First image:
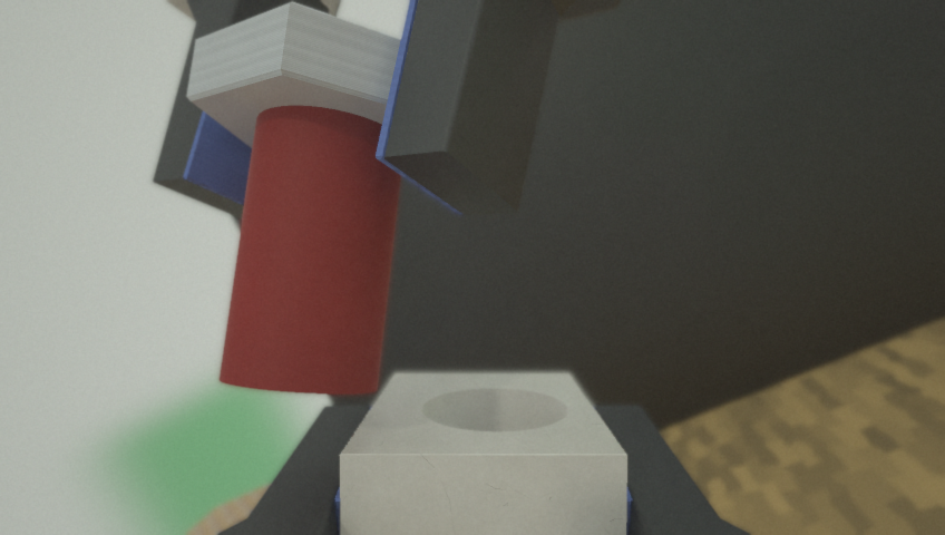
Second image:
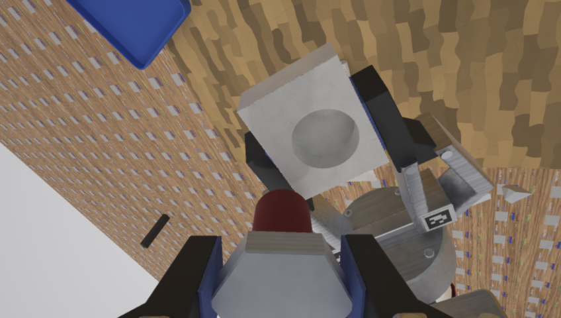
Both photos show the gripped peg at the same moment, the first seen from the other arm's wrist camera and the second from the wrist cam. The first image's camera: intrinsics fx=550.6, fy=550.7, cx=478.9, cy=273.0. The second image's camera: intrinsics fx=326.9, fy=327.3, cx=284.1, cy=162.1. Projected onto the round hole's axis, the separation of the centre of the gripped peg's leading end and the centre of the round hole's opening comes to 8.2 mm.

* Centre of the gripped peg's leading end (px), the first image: x=301, y=384
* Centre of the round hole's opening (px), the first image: x=494, y=407
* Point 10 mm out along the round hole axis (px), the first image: x=494, y=350
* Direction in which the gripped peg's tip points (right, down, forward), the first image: [-0.09, 0.99, -0.12]
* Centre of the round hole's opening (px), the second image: x=325, y=140
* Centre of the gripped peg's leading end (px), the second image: x=282, y=213
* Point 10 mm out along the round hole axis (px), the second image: x=328, y=154
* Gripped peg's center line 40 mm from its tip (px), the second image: x=282, y=287
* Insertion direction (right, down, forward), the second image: [-0.02, -0.56, 0.83]
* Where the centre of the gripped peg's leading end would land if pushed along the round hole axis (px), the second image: x=282, y=200
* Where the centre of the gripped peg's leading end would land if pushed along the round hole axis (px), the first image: x=302, y=440
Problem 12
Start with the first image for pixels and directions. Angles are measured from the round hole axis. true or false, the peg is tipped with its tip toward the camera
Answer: true
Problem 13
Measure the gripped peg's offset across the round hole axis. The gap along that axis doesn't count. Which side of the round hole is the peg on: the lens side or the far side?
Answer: the lens side
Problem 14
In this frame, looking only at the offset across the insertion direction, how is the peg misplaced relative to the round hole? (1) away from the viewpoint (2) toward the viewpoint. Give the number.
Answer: 2
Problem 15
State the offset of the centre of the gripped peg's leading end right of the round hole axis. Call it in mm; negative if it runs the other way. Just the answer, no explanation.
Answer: -30
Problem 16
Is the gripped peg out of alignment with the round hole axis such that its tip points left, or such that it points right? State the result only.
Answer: Left
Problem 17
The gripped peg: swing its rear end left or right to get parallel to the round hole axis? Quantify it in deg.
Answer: Left, 6°
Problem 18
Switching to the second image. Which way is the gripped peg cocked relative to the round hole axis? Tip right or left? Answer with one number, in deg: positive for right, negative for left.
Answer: -1
